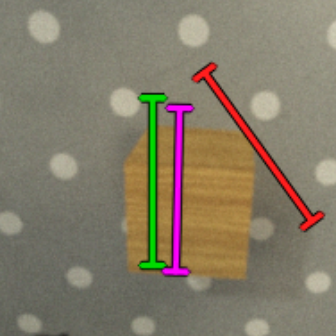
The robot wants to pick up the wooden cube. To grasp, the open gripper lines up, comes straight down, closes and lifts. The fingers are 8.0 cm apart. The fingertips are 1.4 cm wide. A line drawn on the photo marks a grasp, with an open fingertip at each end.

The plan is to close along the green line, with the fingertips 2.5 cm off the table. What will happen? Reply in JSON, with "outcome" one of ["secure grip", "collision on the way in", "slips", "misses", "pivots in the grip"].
{"outcome": "secure grip"}
